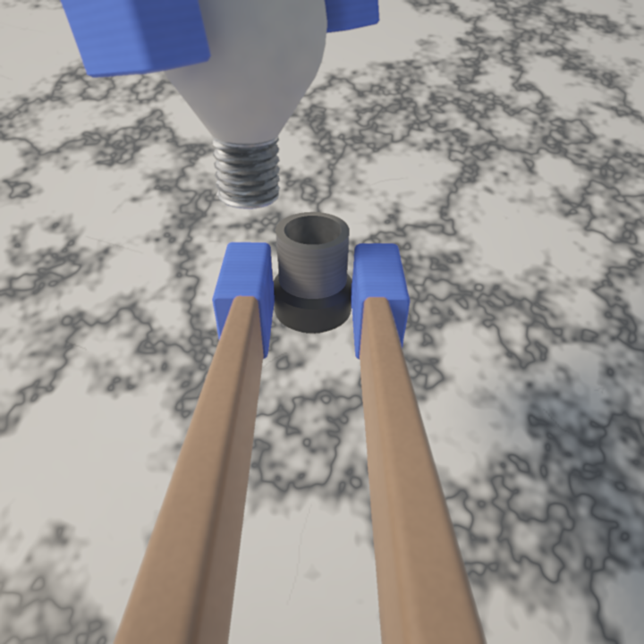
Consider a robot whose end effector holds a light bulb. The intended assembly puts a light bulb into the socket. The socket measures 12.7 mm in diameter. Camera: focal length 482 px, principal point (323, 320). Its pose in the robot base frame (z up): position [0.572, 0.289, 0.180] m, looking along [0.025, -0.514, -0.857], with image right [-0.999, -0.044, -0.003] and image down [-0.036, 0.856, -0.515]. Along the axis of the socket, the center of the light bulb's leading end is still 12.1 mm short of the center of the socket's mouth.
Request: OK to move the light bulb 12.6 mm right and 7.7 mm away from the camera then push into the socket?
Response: No. Tilt the light bulb's tail end 2 degrees left, pivoting on its leading end. Then make that move, and guide it straight in.
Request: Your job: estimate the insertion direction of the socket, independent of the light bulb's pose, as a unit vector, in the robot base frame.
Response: [0.00, 0.31, -0.95]
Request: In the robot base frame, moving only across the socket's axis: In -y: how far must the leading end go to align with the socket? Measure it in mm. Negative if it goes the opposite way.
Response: 8.8
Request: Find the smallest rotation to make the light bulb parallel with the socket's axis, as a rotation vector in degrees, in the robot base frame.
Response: [-2, 2, 1]
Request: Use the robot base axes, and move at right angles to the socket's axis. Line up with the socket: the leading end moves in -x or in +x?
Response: -x
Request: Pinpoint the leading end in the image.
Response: (248, 196)
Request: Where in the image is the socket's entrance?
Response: (312, 229)
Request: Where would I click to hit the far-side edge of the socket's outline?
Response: (310, 215)
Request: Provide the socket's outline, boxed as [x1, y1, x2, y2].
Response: [284, 215, 341, 244]
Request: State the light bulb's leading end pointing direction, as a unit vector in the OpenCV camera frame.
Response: [-0.05, 0.77, 0.63]
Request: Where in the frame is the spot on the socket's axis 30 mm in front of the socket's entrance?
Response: (312, 82)
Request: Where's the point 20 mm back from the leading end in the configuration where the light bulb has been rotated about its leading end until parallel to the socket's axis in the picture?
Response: (237, 82)
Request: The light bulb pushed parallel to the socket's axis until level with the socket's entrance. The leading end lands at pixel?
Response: (254, 250)
